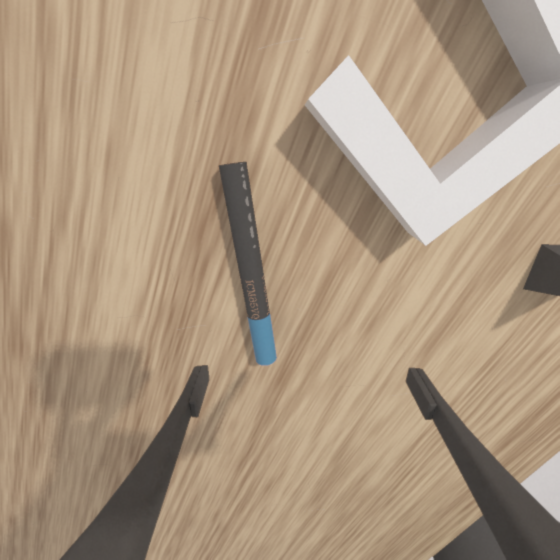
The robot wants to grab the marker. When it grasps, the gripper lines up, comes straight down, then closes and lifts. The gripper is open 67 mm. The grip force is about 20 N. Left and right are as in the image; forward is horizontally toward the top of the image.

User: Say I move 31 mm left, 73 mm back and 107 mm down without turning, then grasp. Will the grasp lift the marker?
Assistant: Yes

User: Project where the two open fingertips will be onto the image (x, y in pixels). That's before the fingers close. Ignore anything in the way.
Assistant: [208, 346] and [295, 347]

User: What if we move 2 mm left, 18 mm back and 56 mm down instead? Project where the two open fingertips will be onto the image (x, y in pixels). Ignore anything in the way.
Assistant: [232, 324] and [357, 326]

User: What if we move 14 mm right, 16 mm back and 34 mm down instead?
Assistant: [259, 346] and [403, 348]

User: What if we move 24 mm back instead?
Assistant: [215, 420] and [394, 422]

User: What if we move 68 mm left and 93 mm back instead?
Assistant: [86, 522] and [227, 524]
